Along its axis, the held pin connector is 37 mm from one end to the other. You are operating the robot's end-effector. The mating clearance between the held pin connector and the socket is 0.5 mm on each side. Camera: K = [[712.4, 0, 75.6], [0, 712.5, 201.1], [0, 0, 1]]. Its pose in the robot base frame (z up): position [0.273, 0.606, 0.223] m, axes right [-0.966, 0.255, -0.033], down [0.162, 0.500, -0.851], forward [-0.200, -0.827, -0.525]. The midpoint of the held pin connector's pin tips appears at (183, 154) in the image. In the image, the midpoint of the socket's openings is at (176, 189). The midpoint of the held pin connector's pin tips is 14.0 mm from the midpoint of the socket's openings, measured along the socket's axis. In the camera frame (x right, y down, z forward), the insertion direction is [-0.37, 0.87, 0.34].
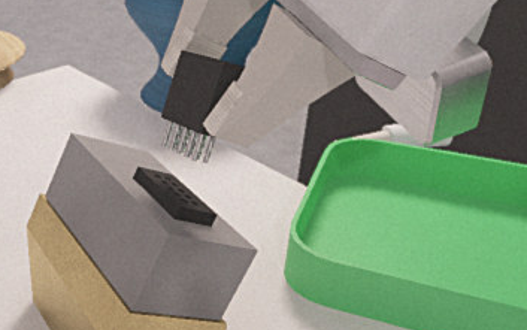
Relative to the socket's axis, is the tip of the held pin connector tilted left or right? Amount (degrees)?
right, 8 degrees
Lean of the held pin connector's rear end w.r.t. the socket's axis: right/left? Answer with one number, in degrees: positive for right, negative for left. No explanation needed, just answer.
-8
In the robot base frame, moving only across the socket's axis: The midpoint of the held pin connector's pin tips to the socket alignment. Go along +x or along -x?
-x
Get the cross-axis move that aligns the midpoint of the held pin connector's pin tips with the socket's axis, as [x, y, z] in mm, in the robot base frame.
[-3.5, 0.1, -1.7]
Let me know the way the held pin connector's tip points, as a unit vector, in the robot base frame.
[0.36, 0.22, -0.91]
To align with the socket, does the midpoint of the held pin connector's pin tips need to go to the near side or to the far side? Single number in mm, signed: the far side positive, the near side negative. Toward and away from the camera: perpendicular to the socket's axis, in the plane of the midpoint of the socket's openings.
2.0
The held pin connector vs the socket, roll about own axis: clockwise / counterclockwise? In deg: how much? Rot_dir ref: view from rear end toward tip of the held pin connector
0 degrees
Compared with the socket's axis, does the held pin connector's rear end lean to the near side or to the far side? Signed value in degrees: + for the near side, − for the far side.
-6
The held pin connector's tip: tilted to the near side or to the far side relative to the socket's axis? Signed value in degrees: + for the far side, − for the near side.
-6
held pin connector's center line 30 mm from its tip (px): (208, 76)
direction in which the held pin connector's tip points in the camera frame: [-0.27, 0.94, 0.22]
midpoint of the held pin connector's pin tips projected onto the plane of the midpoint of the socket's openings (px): (168, 187)
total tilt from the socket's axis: 10 degrees
